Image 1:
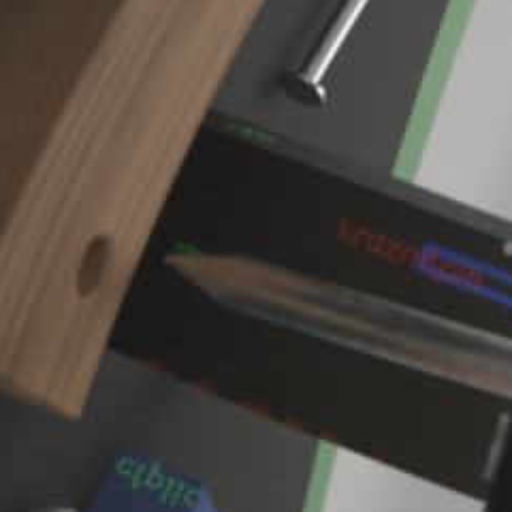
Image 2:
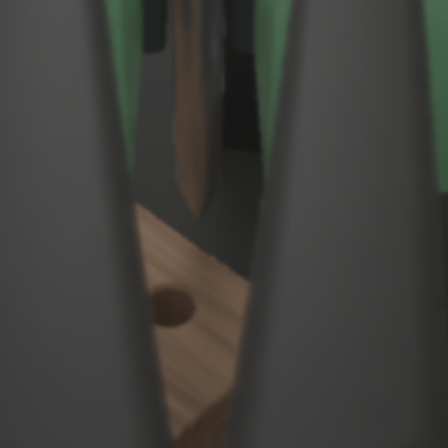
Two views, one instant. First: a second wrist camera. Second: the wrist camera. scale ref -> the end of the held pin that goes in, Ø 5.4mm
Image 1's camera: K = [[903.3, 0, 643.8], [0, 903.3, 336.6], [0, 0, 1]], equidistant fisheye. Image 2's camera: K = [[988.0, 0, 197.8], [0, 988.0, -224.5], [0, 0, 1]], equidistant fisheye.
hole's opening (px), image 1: [95, 268]
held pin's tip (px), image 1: [166, 258]
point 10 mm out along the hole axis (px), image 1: [190, 299]
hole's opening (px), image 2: [169, 305]
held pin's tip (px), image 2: [198, 218]
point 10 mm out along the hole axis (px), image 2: [167, 253]
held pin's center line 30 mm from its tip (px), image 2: [198, 34]
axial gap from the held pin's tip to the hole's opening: 1.8 mm
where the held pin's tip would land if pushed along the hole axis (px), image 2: [198, 227]
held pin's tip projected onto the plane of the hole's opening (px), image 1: [151, 253]
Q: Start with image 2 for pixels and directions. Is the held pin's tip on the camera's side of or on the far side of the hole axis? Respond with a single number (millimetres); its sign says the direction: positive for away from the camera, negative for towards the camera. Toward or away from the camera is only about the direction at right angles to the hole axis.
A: 11.9
